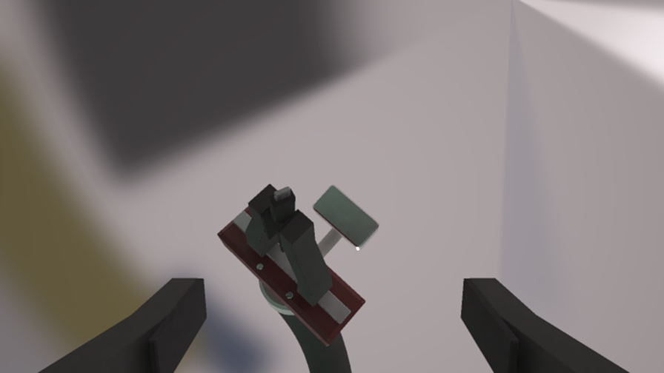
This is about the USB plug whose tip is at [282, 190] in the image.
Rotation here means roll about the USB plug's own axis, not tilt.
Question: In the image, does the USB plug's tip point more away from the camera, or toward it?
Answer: Toward
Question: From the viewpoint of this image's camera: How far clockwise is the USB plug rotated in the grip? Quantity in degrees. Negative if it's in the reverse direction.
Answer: 19
